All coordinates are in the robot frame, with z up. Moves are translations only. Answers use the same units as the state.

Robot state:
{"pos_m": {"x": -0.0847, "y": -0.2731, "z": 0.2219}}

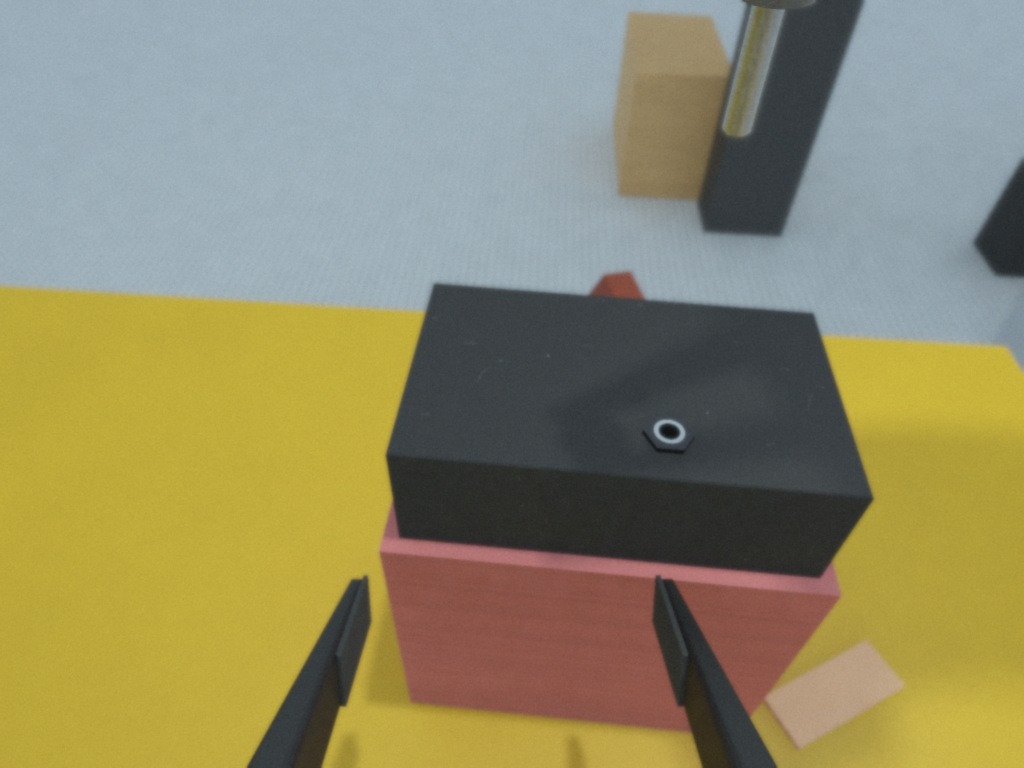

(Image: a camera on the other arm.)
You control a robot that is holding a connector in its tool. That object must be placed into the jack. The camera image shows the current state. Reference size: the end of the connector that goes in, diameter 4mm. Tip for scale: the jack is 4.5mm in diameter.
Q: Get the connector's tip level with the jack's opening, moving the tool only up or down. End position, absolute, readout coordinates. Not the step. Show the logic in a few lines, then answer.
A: Now at {"x": -0.0847, "y": -0.2731, "z": 0.2219}
Move by {"x": 0.0000, "y": 0.0000, "z": -0.0644}
x: -0.0847 + 0.0000 = -0.0847
y: -0.2731 + 0.0000 = -0.2731
z: 0.2219 - 0.0644 = 0.1575
Final answer: {"x": -0.0847, "y": -0.2731, "z": 0.1575}
